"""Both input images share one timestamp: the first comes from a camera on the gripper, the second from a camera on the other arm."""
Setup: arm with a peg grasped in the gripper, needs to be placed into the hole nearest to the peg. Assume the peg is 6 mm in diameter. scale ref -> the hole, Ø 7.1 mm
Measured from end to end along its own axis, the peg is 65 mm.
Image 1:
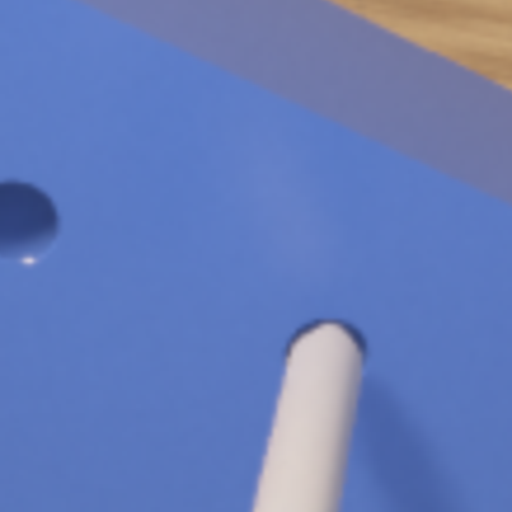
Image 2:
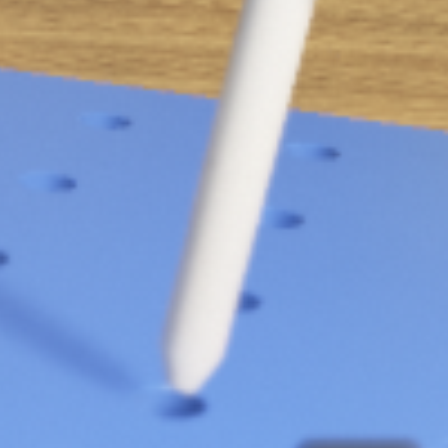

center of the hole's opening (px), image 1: (327, 356)
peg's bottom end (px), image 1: (330, 340)
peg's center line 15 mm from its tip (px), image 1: (310, 442)
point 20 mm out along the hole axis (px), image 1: (338, 487)
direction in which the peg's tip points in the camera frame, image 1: [0.16, -0.61, 0.78]
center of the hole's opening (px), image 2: (169, 402)
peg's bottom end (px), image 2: (180, 384)
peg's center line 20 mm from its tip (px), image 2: (232, 183)
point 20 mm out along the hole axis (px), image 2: (190, 207)
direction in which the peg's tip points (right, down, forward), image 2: [-0.19, 0.91, 0.37]
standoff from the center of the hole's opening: 3.5 mm
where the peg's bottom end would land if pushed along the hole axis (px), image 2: (177, 418)
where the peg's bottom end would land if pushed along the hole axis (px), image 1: (328, 320)
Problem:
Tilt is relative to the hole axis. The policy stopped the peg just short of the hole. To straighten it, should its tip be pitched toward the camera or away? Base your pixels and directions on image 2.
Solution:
Its tip should be pitched away from the camera.
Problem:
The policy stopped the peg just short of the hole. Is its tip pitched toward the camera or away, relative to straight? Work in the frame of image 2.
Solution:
Its tip is pitched toward the camera.
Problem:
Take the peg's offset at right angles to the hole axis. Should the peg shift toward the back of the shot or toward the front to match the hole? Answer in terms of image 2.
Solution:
Toward the back
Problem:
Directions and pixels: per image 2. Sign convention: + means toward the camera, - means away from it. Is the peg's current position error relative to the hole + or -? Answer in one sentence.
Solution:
The error is +.
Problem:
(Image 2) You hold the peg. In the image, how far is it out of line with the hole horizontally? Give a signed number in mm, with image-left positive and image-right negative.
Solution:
-0.9 mm
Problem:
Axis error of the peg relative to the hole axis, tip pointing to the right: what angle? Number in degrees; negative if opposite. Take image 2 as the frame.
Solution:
-7
